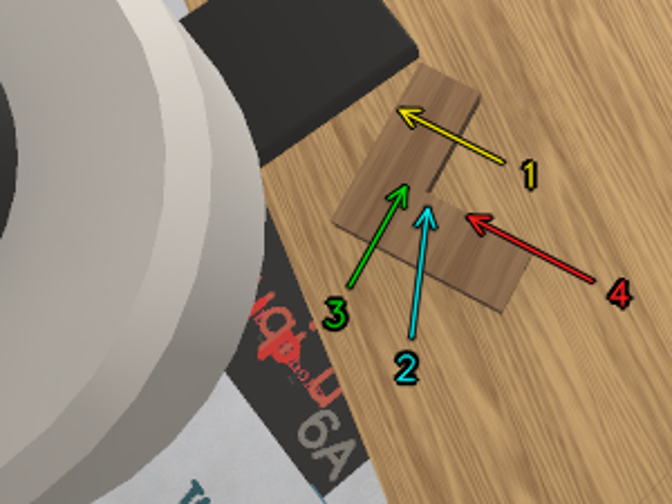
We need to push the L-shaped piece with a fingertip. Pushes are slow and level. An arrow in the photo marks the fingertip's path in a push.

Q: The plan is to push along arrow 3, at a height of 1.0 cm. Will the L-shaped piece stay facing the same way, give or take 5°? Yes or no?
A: No
